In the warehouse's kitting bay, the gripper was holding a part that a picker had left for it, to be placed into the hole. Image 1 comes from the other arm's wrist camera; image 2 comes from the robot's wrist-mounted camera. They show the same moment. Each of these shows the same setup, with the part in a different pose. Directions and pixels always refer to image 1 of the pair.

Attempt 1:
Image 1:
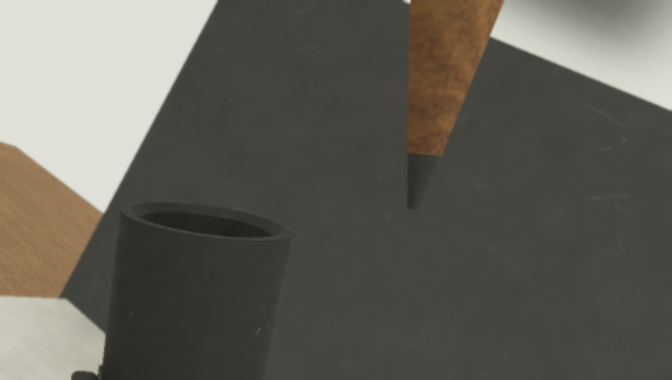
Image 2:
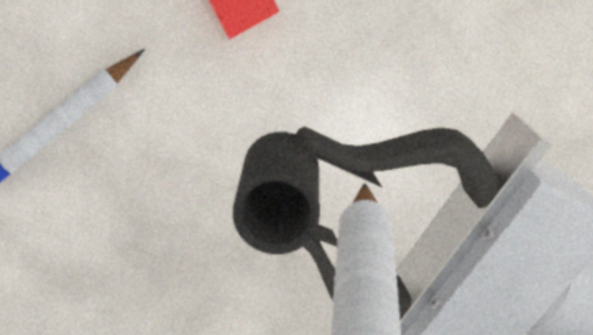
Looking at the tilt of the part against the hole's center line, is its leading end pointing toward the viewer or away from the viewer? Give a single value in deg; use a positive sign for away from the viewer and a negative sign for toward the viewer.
-2.5

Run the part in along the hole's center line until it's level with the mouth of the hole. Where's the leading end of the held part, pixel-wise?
(399, 261)

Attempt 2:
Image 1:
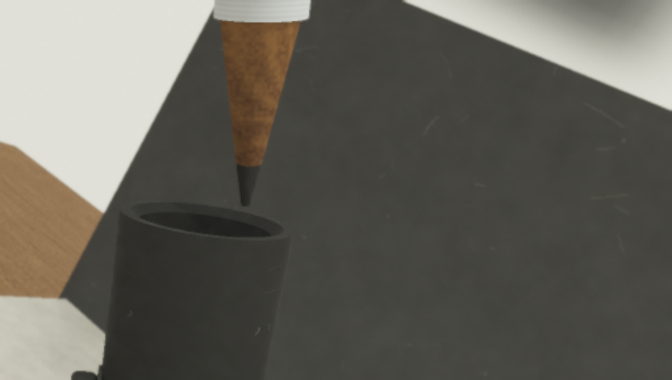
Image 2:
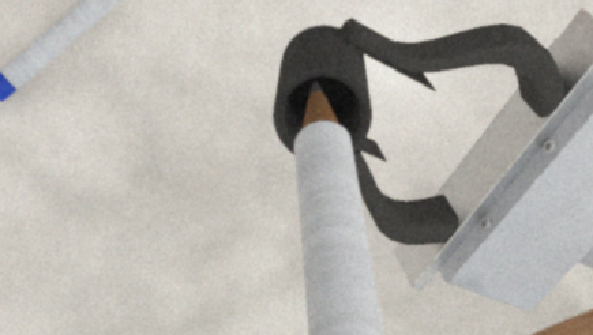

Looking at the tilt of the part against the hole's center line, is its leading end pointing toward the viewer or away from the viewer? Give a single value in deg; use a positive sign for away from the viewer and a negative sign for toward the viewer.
10.6

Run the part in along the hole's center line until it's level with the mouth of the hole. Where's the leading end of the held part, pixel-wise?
(243, 214)

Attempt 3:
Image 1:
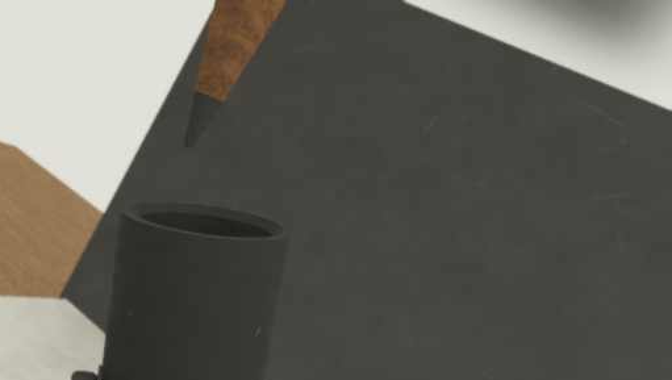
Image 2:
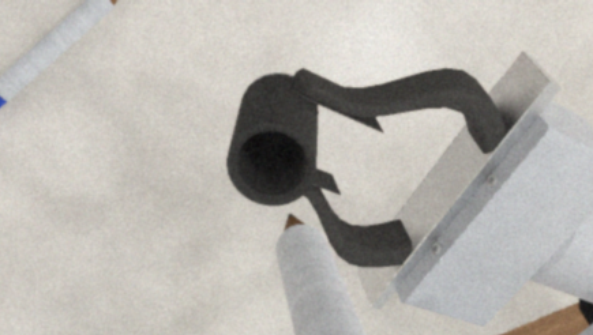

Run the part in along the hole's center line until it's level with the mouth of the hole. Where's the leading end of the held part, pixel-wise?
(176, 228)
